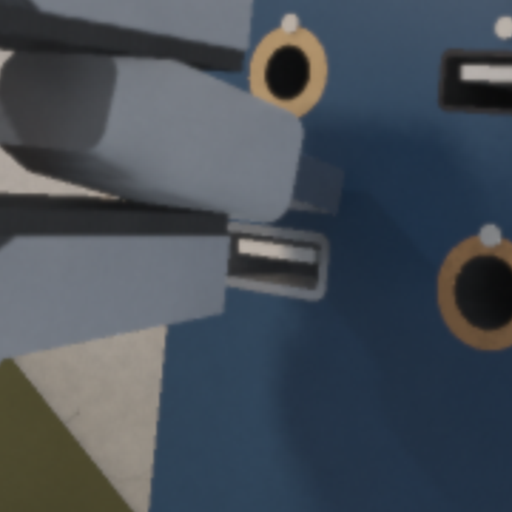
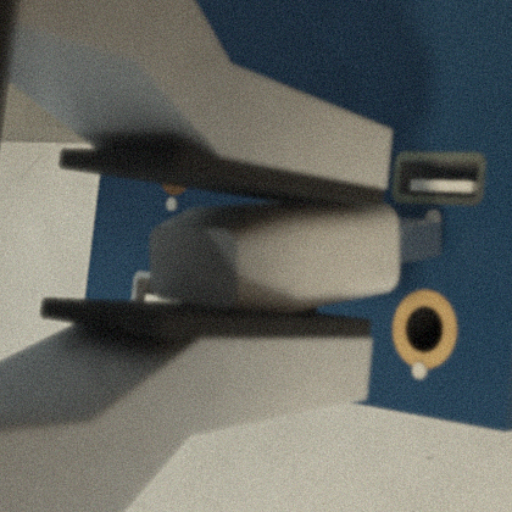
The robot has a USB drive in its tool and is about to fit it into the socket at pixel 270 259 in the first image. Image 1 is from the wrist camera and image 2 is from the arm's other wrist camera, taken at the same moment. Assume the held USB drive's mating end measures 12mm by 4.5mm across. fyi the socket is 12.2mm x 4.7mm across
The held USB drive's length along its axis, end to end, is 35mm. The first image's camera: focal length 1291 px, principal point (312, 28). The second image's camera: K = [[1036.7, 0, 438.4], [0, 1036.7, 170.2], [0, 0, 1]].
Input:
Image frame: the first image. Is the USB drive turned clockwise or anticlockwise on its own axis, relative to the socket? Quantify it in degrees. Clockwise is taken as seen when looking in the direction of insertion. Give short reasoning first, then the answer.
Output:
Across its tip, its midline runs from (288, 208) to (296, 165)
Matched to the socket, that would run from (288, 208) to (296, 165)
So it's rolled about 0°
So: 0°
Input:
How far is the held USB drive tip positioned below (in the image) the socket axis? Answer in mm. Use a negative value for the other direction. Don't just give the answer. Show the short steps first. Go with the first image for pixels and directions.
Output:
Tip at (292, 186), socket at (270, 259)
Gap along the axis ≈ 1.8 mm
Pushed straight in, it lands at (302, 187)
Its miss has a component of 72.8 px toward the top of the picture
Scale that way ≈ 9.88 px/mm
Offset = 72.8 / 9.88 = 7.4 mm
So: -7.4
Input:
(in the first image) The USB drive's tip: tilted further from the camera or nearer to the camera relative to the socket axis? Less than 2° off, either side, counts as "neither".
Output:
neither
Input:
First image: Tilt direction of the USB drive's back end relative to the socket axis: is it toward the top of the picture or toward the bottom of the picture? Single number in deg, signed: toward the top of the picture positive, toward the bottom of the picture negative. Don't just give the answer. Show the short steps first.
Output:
Tip at (292, 186)
30 mm back along its center line: (94, 115)
If it were straight, that would be at (81, 175)
The difference has a component of 60.1 px toward the top of the picture
At about 12.21 px/mm, that's 60.1 / 12.21 = 4.9 mm
Its back end leans asin(4.9 / 30) = 9° that way, so its tip points toward the bottom of the picture
So: 9
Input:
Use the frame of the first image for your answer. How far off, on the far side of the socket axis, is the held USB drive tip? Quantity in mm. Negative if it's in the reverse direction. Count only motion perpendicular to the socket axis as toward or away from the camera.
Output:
-3.9
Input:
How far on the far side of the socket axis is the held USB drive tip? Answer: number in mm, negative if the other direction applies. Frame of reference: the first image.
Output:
-3.9
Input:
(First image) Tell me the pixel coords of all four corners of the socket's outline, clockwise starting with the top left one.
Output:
(226, 230), (321, 243), (317, 291), (221, 275)
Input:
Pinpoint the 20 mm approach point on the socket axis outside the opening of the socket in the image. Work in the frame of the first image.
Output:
(139, 263)
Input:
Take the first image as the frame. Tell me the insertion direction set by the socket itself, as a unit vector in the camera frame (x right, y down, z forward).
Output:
[0.56, 0.13, 0.82]
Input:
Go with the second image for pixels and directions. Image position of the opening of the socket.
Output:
(437, 178)
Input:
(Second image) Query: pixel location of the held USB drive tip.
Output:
(404, 235)
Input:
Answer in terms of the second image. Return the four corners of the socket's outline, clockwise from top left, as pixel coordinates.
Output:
(401, 159), (479, 160), (476, 197), (398, 194)
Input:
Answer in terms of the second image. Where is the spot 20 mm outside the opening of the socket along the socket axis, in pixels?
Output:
(338, 155)
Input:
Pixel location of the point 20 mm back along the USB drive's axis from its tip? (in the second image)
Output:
(296, 250)
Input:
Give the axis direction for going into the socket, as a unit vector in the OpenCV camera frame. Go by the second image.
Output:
[0.56, 0.13, 0.82]
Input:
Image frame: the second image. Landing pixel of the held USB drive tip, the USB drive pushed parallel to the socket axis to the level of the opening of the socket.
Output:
(412, 236)
